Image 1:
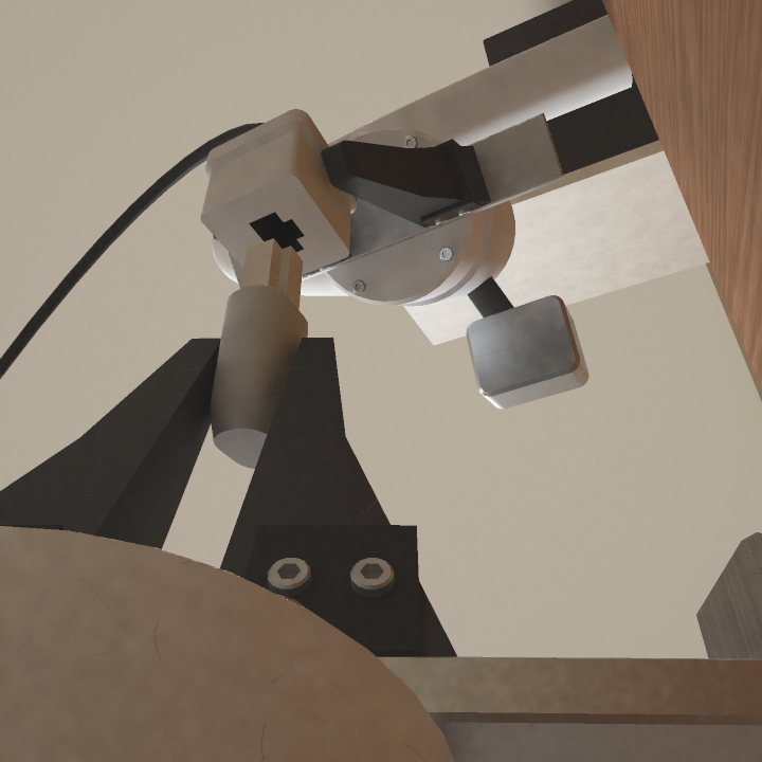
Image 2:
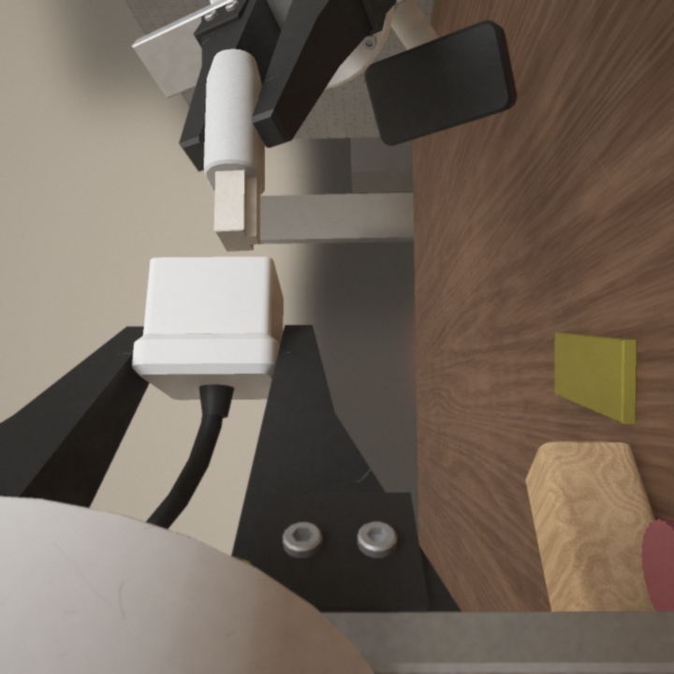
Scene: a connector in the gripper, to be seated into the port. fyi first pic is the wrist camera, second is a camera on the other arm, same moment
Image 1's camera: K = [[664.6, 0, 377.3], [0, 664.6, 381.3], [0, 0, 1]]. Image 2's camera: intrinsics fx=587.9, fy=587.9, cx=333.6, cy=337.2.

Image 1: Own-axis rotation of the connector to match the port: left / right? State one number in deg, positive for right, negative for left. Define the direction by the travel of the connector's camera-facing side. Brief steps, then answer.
Across its tip, its midline runs from (257, 266) to (292, 254)
Matched to the port, that would run from (258, 267) to (292, 253)
So it's rolled about 2° right
So: -2

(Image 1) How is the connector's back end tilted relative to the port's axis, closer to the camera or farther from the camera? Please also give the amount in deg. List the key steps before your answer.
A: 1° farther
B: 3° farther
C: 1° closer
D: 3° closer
If it were straight, the connector would be seen about 43° from end-on
It's seen about 46° from end-on
Its back end leans 46 - 43 = 3° farther from the camera, so its tip points closer to the camera
So: B

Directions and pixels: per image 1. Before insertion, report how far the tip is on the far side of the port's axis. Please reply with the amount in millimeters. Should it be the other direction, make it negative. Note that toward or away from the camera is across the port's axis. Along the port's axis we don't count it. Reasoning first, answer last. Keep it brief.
Image 1: tip at (275, 260), port at (277, 236)
Image 2: tip at (234, 241), port at (222, 281)
Let g be the gap along the axis, d the offset away from image 1's camera, and s the offset to the right in image 1
s ≈ 0.2 mm
In image 1 it looks 5.1 mm out along the axis: 0.66 g + 0.75 d = 5.1
In image 2 it looks 9.4 mm out along the axis: 0.93 g + 0.24 d + 0.29 s = 9.4
Solving: g = 10.7 mm, d = -2.6 mm
So: -2.6

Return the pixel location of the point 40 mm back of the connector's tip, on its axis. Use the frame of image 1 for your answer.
(256, 419)

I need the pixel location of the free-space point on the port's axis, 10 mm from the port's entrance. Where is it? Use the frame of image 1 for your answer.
(273, 267)

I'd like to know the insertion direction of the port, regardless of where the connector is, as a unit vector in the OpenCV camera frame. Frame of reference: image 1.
[-0.01, -0.80, 0.60]

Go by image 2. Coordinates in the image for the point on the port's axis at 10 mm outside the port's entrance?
(224, 240)

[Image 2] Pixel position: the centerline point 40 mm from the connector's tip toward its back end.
(236, 92)

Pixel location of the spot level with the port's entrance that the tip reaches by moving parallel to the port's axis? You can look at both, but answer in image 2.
(232, 284)

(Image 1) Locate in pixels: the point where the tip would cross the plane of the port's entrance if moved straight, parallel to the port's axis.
(279, 227)
